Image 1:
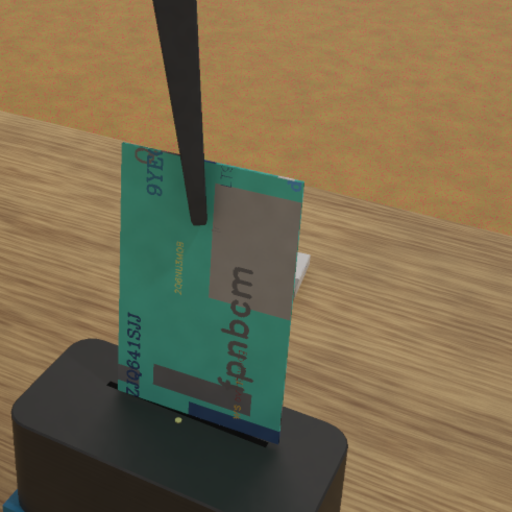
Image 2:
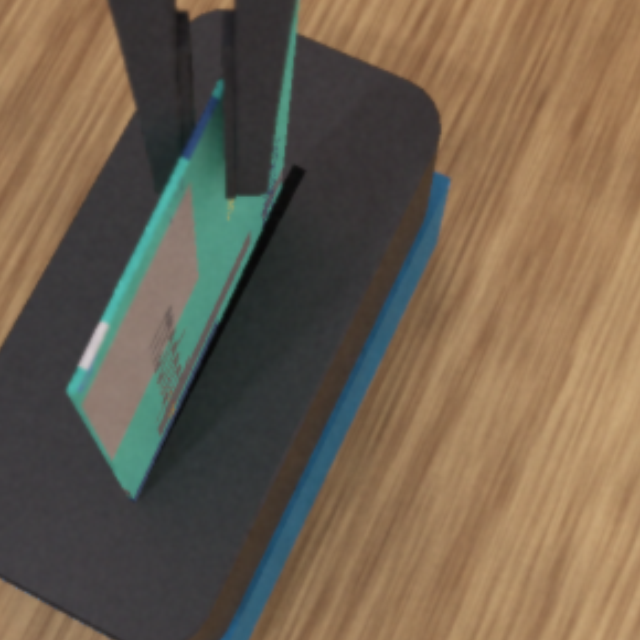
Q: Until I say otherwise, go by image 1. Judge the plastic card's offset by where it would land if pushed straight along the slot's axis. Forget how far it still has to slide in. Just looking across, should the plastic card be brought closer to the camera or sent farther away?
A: farther away
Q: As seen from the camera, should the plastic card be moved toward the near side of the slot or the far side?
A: far
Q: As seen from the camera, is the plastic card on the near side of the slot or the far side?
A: near
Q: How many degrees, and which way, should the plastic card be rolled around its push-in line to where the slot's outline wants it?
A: 2.7° clockwise.
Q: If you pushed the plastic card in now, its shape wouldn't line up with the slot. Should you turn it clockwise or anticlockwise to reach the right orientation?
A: Turn it clockwise.
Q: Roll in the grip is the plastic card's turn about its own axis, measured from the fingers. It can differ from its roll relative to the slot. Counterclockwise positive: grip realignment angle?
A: +24.0°
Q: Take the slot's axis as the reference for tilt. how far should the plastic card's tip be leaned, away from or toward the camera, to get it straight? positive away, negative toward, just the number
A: +3.9°
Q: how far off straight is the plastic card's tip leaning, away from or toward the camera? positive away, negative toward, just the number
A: -3.9°
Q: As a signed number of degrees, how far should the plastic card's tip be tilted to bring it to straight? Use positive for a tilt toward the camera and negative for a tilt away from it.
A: -3.9°
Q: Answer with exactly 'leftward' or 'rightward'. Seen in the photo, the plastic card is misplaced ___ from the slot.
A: rightward
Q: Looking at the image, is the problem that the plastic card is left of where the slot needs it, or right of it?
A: It's right of it.
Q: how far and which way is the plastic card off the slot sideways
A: 3 mm right
